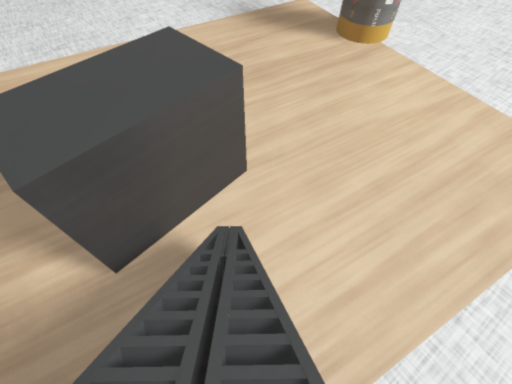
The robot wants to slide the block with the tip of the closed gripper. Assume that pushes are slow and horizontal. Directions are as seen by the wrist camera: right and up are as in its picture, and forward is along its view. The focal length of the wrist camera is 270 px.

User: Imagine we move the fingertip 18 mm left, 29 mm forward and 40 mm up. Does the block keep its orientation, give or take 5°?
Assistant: No

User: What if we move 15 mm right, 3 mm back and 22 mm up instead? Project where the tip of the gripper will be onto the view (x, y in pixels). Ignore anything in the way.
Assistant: (266, 185)

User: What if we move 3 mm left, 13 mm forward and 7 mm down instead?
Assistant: (226, 250)

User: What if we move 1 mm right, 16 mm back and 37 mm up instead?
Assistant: (228, 142)

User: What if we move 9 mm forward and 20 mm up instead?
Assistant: (232, 190)
